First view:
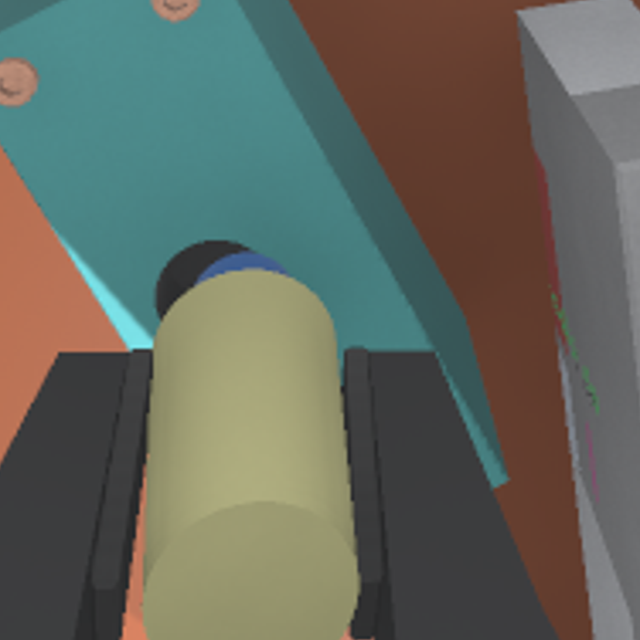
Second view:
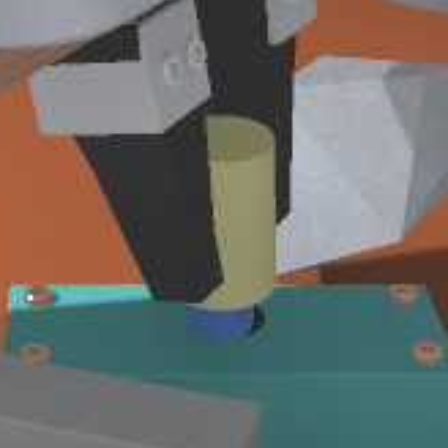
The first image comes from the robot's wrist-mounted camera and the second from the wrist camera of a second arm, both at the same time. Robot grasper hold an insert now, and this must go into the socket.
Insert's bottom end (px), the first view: (243, 299)
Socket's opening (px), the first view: (215, 295)
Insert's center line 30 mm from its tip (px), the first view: (249, 513)
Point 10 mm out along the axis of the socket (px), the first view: (209, 353)
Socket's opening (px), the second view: (227, 316)
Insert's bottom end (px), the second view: (219, 322)
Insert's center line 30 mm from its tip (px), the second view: (222, 180)
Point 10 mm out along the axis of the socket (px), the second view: (229, 270)
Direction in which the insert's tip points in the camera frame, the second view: [-0.01, 0.88, 0.48]
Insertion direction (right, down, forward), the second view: [-0.04, 0.90, 0.43]
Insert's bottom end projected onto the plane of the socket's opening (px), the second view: (219, 324)
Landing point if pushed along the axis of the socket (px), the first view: (243, 296)
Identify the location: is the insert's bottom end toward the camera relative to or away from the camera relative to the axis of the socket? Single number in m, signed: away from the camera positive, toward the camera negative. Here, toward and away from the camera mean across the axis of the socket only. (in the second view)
-0.0029
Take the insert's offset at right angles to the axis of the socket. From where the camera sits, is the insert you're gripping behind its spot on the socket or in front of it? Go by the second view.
In front
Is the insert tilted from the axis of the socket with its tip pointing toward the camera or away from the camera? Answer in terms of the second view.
Away
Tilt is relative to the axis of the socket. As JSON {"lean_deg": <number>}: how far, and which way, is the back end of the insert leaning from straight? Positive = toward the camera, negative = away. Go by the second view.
{"lean_deg": 3}
